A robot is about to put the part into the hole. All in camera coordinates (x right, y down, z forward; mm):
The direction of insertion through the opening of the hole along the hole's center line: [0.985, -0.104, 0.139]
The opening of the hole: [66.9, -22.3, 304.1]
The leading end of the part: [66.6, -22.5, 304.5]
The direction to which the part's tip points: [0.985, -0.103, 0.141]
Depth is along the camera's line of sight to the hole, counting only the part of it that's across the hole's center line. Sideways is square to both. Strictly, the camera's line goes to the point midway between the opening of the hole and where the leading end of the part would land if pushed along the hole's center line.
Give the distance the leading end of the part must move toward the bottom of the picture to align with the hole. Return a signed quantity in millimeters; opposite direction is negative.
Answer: 0.2
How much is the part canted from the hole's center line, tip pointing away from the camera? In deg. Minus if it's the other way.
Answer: 0
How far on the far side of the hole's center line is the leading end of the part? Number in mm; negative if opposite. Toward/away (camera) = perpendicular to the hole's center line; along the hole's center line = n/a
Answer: 0.5
